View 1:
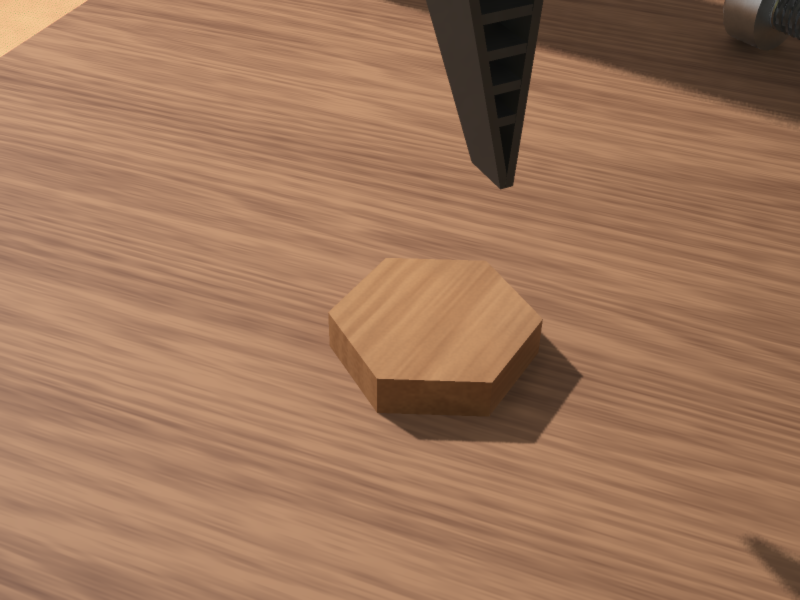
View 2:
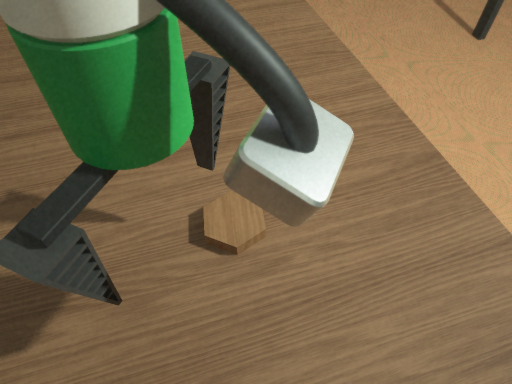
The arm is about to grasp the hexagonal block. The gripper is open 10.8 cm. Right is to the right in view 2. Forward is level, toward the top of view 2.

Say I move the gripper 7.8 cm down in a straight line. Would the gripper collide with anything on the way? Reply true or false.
true
